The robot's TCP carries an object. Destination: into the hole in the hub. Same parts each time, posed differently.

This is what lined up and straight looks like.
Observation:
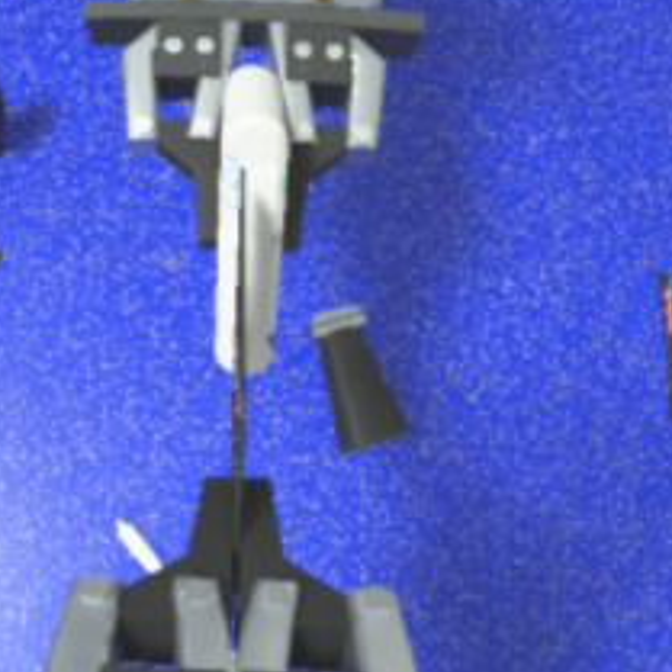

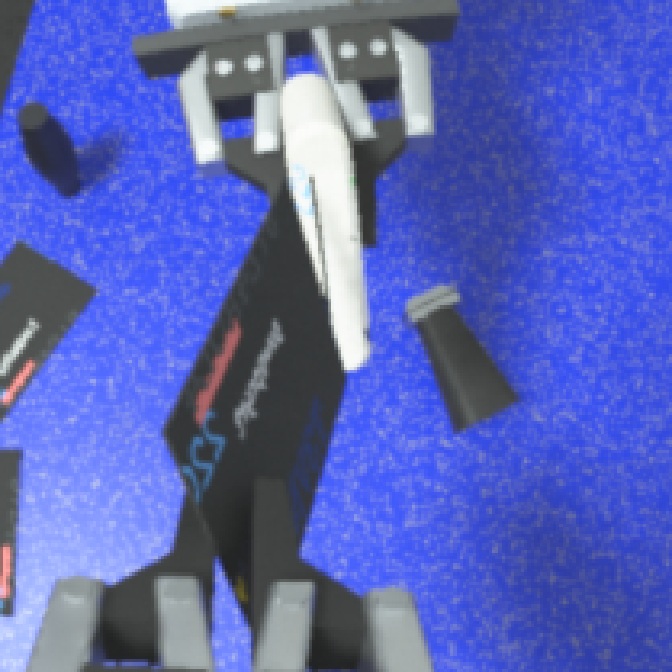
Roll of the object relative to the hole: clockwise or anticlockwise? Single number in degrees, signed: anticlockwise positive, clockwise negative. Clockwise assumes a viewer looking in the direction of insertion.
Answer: 8
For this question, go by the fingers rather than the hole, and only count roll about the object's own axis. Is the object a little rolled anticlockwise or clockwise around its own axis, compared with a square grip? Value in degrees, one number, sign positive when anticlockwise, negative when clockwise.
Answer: 20
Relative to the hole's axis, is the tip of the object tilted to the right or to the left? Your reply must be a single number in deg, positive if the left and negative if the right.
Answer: -14
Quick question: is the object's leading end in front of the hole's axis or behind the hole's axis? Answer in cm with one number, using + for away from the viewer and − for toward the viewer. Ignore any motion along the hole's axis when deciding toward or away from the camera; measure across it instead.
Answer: -0.72
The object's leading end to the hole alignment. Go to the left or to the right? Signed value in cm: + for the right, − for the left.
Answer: 0.17
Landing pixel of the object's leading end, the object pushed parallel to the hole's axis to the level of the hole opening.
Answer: (314, 250)
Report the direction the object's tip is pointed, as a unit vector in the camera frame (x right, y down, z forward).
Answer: [0.29, -0.70, 0.65]

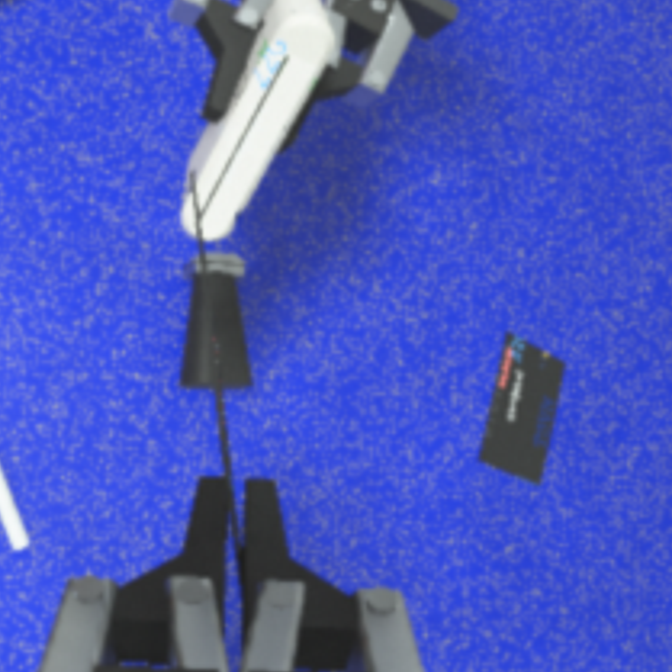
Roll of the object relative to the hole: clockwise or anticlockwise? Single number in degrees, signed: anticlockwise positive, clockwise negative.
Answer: 32
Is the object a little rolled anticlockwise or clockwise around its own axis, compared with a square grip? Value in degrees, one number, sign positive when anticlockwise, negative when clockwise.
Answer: 7
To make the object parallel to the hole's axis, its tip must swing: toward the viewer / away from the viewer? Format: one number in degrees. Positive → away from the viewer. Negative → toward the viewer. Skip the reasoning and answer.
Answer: 2
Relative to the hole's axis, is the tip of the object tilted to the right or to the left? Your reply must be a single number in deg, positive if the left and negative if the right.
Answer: 5
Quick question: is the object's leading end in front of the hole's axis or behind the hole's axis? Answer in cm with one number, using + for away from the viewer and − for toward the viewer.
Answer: 1.66
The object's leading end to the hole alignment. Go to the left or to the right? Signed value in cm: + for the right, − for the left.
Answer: 0.68
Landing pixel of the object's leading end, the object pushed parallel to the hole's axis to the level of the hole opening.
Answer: (211, 200)
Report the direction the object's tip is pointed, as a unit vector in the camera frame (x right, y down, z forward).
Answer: [-0.04, -0.73, 0.69]

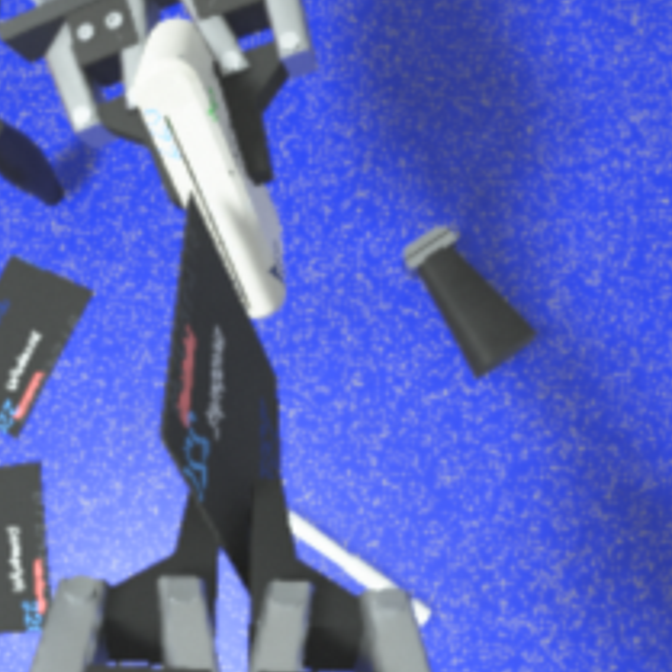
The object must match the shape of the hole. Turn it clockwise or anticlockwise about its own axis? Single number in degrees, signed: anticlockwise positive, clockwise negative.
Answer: -1
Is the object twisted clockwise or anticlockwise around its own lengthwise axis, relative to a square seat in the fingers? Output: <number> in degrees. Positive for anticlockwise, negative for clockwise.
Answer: 24
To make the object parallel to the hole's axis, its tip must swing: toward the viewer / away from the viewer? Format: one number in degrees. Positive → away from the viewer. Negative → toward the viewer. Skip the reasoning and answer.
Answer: -1
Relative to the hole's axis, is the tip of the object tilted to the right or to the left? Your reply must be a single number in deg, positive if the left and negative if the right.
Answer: 0
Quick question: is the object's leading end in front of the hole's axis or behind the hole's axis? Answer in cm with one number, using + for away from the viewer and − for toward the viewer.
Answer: 1.40
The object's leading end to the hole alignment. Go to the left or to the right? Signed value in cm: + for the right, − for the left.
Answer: -0.64
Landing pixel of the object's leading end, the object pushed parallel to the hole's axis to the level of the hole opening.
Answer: (236, 270)
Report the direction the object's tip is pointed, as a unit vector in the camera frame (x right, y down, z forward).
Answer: [0.06, -0.69, 0.72]

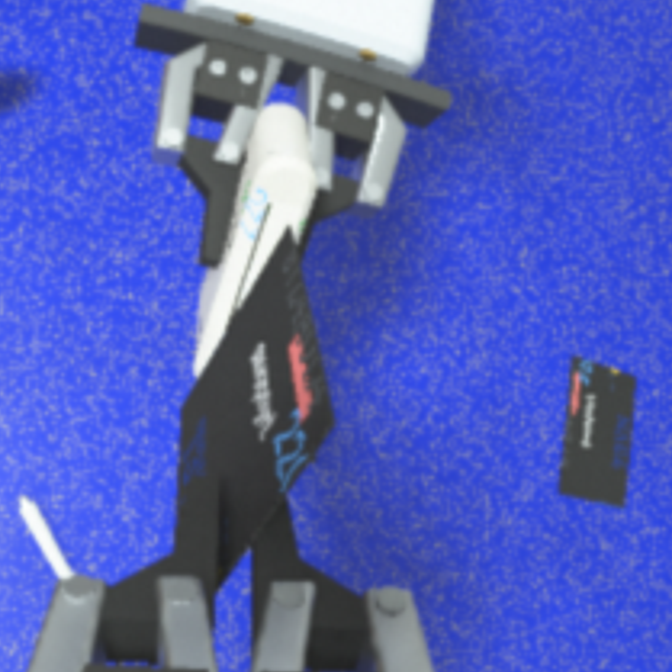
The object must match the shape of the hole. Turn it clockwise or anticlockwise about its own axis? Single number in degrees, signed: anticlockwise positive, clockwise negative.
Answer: 12
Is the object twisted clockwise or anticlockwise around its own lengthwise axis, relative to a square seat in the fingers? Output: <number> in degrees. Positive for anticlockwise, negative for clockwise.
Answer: -26
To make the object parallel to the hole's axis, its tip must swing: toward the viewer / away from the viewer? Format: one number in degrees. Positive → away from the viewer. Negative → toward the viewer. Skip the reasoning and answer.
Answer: -7
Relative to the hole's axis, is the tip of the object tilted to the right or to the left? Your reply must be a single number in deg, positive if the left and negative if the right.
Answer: 2
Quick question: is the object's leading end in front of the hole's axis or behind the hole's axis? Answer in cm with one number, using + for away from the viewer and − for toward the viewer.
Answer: -0.23
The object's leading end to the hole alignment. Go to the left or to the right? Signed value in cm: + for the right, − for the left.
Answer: 0.10
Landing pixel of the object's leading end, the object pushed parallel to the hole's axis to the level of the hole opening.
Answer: (233, 289)
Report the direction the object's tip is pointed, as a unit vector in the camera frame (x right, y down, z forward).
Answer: [0.03, -0.61, 0.79]
